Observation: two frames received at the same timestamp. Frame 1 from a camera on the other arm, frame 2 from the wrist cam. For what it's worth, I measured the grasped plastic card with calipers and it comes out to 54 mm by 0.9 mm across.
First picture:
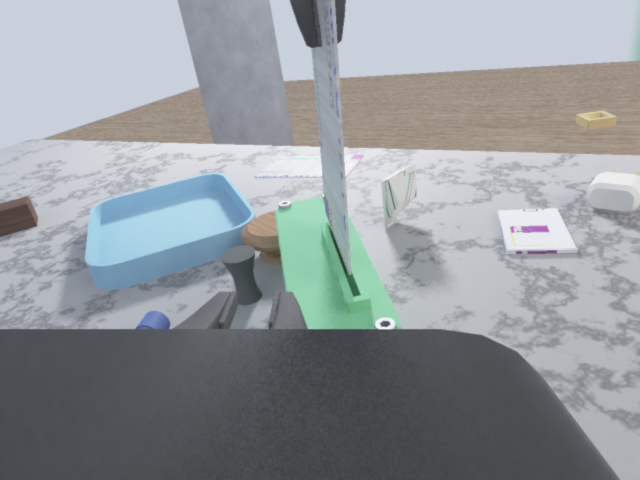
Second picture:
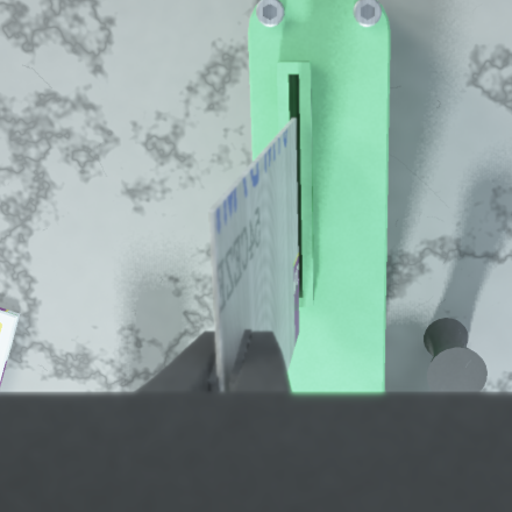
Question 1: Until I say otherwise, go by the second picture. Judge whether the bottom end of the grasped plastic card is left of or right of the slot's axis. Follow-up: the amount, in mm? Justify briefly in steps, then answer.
Tip at x=296, y=229, slot at x=295, y=190
Gap along the axis ≈ 2.0 mm
Pushed straight in, it lands at x=296, y=226
Its miss has a component of 0.1 px right
Scale that way ≈ 4.09 px/mm
Offset = 0.1 / 4.09 = 0.0 mm
Final answer: 0.0 mm
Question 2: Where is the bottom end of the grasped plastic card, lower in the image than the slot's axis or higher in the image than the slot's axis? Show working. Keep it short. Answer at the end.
Tip at x=296, y=229, slot at x=295, y=190
Gap along the axis ≈ 2.0 mm
Pushed straight in, it lands at x=296, y=226
Its miss has a component of 36.2 px down in the image
Scale that way ≈ 3.96 px/mm
Offset = 36.2 / 3.96 = 9.1 mm
Final answer: Lower
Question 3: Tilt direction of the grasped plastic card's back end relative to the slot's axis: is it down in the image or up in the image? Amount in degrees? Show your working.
Tip at x=296, y=229
50 mm back along its center line: x=263, y=304
If it were straight, that would be at x=280, y=304
The difference has a component of 0.4 px down in the image
At about 5.12 px/mm, that's 0.4 / 5.12 = 0.1 mm
Its back end leans asin(0.1 / 50) = 0° that way
Final answer: 0°
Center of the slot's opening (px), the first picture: x=341, y=255
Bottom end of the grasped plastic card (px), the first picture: x=336, y=239
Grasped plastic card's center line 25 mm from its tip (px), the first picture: x=332, y=178
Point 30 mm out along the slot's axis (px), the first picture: x=330, y=179
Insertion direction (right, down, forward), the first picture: [0.14, 0.88, 0.46]
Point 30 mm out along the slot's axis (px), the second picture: x=287, y=223
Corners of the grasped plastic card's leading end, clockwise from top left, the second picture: x=292, y=123, x=296, y=123, x=299, y=326, x=296, y=326
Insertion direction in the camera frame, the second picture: [0.00, -0.30, 0.96]
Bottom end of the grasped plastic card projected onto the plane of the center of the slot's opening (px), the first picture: x=337, y=244
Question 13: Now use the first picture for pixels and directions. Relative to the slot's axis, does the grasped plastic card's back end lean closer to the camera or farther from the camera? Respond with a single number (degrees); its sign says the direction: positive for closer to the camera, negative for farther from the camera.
0
